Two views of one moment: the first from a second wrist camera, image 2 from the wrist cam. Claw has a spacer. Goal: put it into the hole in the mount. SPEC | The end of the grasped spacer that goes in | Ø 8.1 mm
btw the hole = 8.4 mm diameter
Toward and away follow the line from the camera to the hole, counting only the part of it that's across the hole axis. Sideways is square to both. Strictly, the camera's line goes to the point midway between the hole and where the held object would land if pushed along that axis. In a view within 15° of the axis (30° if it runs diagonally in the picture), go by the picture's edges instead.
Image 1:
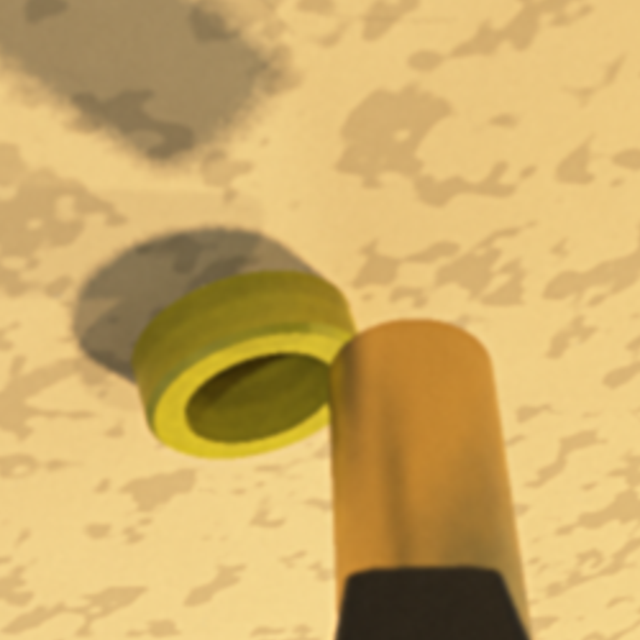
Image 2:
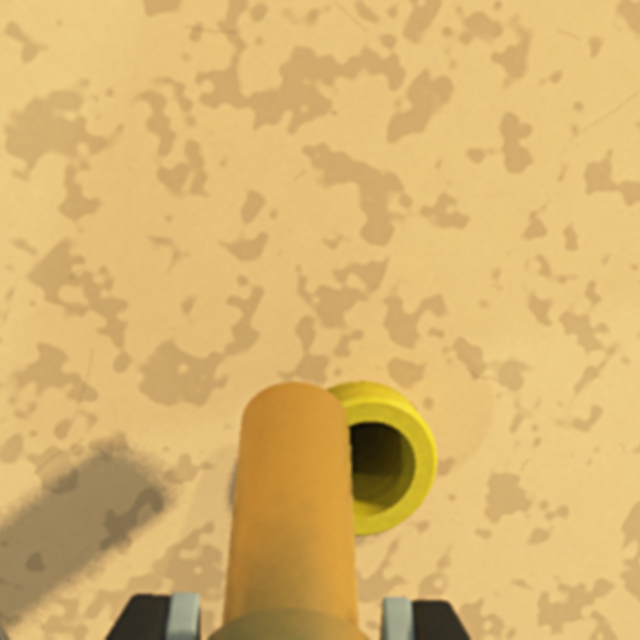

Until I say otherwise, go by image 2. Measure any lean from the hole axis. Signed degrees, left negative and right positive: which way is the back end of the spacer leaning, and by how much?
-16°
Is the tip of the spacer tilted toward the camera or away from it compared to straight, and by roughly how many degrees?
Toward the camera, 9°
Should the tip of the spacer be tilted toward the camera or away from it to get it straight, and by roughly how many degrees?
Away from the camera, 9°
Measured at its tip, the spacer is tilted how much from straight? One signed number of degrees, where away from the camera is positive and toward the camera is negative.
-9°
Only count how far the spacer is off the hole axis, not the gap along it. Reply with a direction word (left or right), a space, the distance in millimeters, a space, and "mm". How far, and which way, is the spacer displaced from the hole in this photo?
left 3.4 mm
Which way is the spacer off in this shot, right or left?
It's off to the left.
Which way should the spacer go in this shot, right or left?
It should go right.
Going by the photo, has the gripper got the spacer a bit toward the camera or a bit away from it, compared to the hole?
A bit toward the camera, 8.7 mm.
